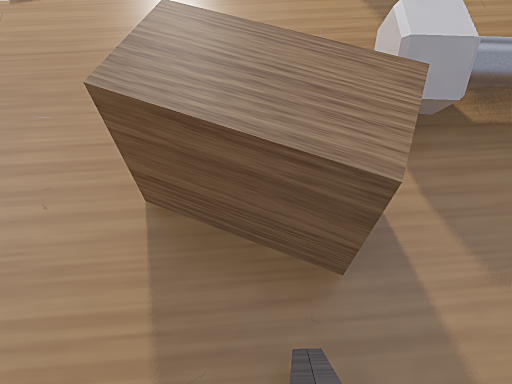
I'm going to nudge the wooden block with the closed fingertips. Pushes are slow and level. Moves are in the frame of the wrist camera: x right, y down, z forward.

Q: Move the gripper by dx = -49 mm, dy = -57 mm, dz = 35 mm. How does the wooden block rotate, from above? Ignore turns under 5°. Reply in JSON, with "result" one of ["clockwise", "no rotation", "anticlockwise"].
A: {"result": "clockwise"}
